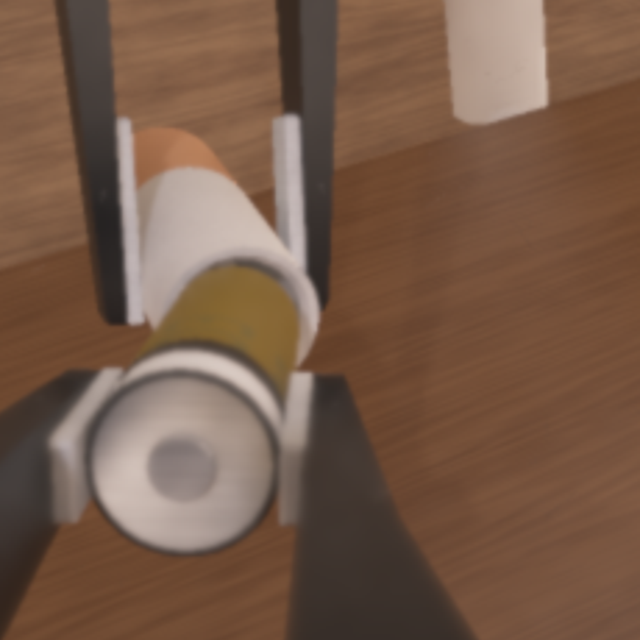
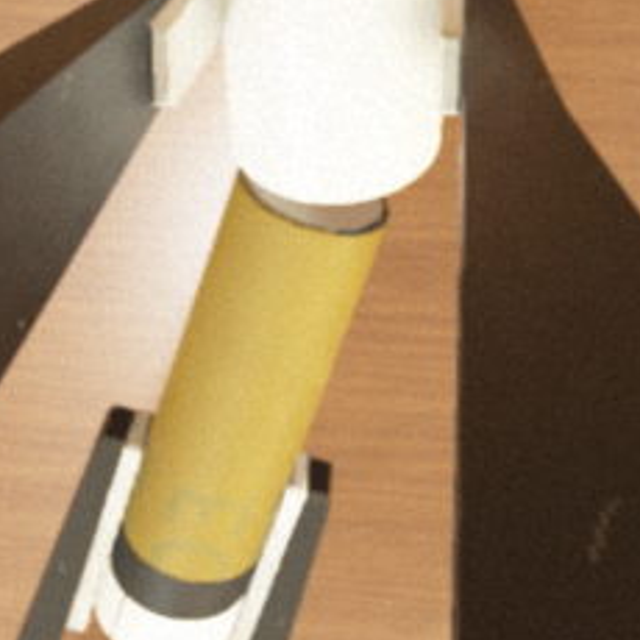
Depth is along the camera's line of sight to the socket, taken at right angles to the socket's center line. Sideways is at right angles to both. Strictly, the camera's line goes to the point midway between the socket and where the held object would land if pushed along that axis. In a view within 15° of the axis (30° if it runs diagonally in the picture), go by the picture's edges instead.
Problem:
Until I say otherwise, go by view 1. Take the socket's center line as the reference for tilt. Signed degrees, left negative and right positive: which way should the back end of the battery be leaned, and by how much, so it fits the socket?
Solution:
+9°

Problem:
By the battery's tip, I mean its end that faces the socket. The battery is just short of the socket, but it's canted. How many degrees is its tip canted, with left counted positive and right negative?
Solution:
-9°

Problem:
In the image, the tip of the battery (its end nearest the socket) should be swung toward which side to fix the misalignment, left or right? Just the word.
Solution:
left

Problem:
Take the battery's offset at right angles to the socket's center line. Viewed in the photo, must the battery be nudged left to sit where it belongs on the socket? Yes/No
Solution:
No

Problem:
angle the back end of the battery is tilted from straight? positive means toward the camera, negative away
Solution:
+21°

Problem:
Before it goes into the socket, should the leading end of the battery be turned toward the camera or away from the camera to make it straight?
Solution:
toward

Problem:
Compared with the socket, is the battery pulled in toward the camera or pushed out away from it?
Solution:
Pulled in

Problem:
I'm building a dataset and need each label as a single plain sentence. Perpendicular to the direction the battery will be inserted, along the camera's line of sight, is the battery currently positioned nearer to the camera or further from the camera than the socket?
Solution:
It is positioned nearer to the camera.
